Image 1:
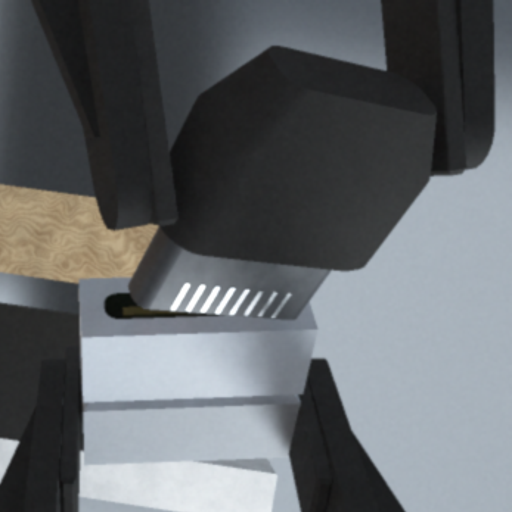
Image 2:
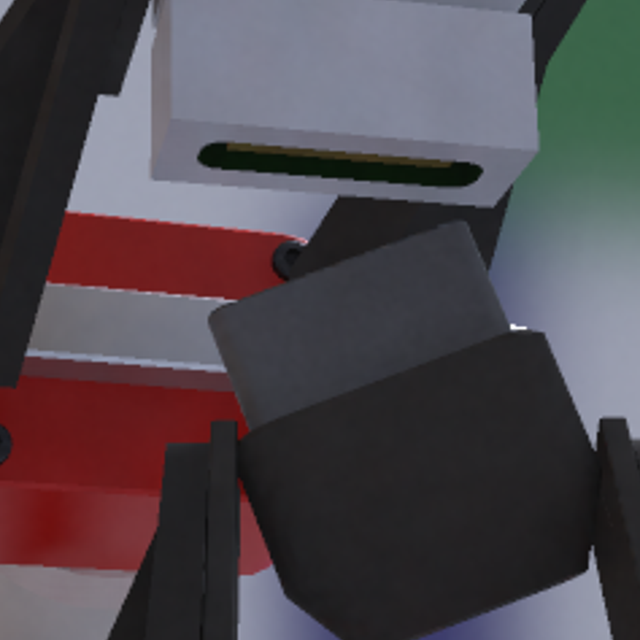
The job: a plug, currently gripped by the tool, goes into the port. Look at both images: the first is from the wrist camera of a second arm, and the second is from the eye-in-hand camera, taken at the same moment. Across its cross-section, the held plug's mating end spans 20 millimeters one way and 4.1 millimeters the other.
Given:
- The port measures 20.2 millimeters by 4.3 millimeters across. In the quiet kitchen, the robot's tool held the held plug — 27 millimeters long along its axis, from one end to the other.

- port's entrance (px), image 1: (195, 303)
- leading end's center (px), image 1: (215, 302)
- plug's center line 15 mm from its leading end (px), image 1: (286, 188)
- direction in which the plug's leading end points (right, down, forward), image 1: [-0.36, 0.66, 0.66]
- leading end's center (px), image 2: (336, 270)
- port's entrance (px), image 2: (341, 165)
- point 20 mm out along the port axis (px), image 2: (347, 440)
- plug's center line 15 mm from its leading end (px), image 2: (413, 461)
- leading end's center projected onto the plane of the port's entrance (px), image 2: (334, 200)
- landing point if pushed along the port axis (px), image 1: (210, 340)

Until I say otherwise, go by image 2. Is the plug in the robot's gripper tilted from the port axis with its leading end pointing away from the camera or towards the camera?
towards

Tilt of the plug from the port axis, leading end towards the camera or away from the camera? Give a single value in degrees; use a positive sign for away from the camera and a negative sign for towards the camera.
-6

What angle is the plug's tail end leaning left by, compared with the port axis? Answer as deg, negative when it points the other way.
-20

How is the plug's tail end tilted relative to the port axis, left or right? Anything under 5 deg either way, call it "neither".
right

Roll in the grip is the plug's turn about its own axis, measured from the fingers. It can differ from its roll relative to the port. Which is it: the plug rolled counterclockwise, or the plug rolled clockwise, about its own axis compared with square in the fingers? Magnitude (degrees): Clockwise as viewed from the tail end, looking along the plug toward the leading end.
0 deg

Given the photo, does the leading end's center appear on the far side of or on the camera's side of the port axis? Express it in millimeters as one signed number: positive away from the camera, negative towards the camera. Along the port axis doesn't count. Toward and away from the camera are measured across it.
5.9

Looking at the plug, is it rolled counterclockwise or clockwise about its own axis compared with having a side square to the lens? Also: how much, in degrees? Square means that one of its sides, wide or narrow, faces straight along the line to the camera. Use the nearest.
8 deg clockwise

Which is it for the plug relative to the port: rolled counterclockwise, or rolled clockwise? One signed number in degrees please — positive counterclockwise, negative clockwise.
13

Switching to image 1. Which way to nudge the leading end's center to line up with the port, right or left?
left

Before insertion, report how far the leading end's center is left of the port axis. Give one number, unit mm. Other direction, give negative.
-2.1
